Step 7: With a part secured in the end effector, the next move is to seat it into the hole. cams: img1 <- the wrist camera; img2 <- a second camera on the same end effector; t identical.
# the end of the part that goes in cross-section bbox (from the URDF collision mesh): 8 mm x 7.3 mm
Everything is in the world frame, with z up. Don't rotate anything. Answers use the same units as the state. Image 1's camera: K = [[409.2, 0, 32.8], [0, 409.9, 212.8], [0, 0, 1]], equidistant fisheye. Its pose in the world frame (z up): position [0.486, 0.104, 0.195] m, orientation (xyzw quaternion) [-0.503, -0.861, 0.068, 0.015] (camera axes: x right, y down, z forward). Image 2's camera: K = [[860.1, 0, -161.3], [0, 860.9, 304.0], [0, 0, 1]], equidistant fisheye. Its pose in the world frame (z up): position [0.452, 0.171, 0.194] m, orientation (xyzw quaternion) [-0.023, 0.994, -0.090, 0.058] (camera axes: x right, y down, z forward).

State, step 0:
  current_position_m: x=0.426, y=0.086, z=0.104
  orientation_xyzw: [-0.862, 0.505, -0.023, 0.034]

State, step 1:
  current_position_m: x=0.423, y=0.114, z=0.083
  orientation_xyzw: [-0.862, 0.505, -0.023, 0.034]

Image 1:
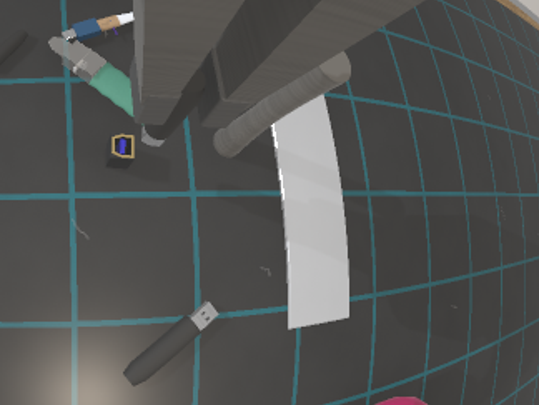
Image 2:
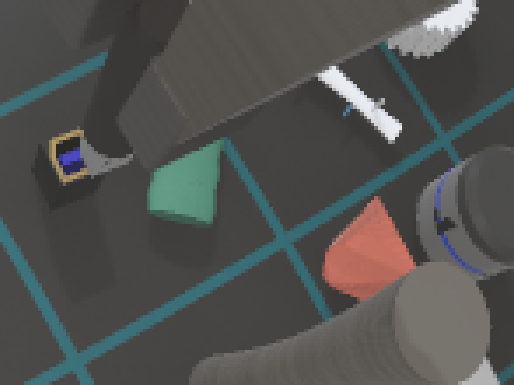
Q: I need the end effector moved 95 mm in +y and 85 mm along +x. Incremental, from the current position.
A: x=0.085, y=0.095, z=0.000
